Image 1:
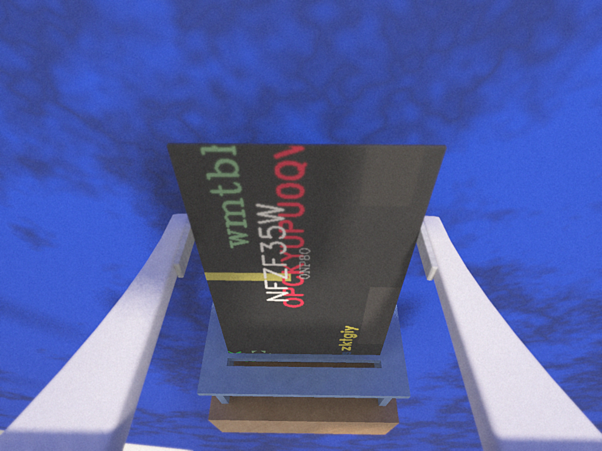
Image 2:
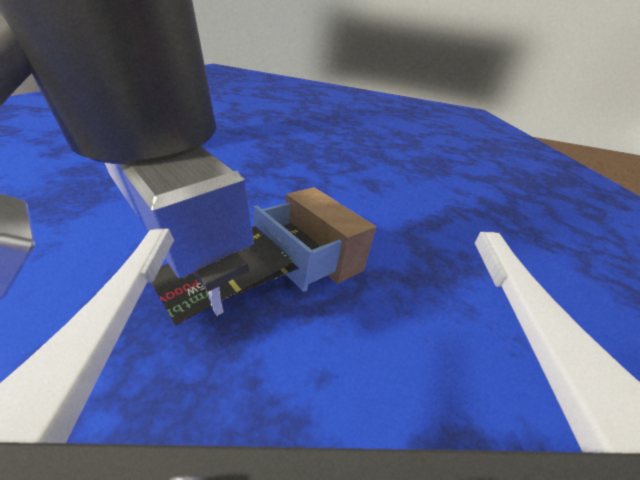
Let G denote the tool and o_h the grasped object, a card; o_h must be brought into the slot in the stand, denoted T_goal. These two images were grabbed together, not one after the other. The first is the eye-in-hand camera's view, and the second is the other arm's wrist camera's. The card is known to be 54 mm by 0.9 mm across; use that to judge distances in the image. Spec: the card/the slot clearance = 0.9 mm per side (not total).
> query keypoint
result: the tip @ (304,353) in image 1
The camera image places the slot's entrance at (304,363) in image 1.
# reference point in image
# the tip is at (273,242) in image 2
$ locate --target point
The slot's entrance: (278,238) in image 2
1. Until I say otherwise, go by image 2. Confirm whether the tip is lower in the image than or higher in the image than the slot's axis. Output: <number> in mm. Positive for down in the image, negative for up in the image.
1.7
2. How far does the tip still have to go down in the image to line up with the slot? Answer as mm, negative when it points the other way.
-1.7
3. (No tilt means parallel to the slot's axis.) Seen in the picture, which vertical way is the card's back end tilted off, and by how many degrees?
Down, 6°
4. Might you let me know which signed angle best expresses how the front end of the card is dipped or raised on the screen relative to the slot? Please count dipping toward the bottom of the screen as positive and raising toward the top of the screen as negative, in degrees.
-6°
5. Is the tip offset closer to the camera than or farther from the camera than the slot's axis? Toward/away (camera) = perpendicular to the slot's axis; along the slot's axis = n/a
farther
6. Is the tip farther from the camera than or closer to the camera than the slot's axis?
farther
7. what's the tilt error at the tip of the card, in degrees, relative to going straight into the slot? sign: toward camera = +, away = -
+6°
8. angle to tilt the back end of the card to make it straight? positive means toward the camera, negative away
+6°
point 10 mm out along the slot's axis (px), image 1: (304,354)
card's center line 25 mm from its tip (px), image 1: (304,315)
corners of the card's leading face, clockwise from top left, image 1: (232,351), (375,353), (376,355), (232,353)
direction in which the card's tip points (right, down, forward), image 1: [0.00, 0.71, 0.70]
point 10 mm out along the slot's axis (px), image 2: (267,242)
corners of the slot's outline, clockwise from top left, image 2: (259,220), (300,256), (299,259), (259,223)
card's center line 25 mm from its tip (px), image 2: (245,256)
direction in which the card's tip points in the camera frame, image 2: [0.76, -0.40, 0.51]
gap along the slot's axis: 4.1 mm
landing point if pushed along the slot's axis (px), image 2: (278,241)
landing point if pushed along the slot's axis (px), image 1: (304,356)
